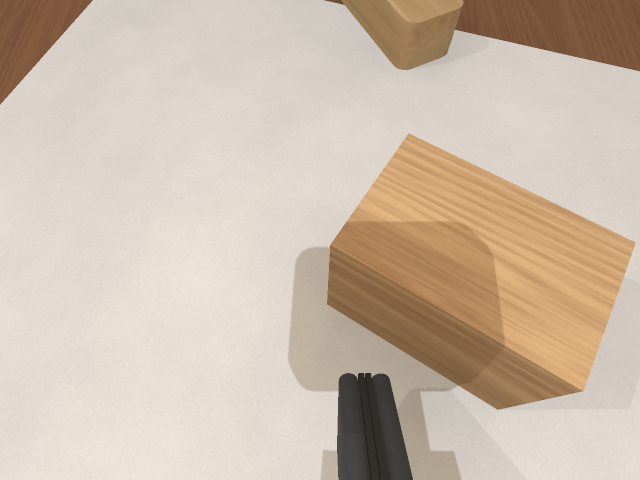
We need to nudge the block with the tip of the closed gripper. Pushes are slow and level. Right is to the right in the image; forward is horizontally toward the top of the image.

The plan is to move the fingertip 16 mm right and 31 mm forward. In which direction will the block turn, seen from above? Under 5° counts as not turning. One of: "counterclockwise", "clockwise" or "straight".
clockwise

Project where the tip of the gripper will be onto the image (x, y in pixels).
[416, 286]

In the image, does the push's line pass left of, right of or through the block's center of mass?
Left of it
